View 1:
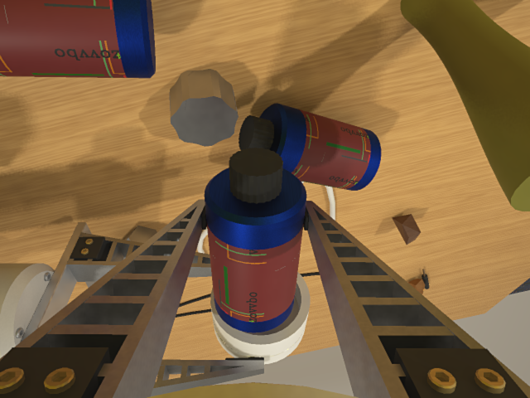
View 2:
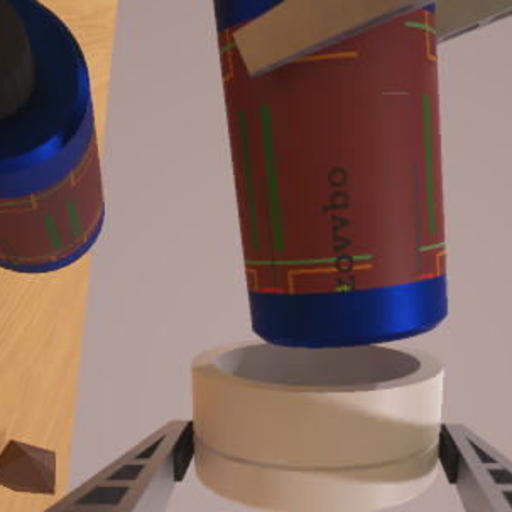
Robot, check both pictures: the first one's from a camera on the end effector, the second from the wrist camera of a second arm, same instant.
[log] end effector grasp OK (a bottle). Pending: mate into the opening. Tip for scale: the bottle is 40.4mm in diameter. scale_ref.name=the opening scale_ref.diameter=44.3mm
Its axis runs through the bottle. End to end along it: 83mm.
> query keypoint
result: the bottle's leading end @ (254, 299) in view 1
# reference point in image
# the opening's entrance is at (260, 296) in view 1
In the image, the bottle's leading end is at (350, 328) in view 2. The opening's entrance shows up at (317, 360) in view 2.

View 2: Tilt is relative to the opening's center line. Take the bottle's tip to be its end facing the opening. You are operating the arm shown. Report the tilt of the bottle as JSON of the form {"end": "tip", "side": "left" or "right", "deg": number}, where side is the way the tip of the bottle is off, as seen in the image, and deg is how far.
{"end": "tip", "side": "right", "deg": 6}
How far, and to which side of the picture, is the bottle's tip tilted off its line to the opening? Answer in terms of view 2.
6° to the right
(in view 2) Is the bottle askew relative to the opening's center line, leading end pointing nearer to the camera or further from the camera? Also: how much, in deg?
0°
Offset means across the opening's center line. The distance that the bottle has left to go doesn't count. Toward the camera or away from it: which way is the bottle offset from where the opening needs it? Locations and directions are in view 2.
Toward
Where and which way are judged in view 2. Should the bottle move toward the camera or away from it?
away
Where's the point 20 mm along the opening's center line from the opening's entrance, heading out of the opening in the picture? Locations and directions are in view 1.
(261, 274)
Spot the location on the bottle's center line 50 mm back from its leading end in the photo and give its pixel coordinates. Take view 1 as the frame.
(255, 226)
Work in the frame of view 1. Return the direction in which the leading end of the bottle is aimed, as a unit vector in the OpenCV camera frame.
[-0.03, 0.79, 0.61]
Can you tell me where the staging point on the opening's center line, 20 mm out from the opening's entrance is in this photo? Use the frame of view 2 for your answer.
(318, 266)
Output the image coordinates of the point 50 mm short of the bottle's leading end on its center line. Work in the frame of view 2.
(329, 68)
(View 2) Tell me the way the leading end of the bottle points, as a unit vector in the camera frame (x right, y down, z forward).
[0.09, 0.95, 0.28]
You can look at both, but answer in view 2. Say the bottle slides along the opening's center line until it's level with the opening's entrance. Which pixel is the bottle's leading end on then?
(349, 364)
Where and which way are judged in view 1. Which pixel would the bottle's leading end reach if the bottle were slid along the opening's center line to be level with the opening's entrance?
(254, 307)
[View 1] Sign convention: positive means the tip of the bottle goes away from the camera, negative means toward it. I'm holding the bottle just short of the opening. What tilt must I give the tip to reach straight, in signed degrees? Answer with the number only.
6
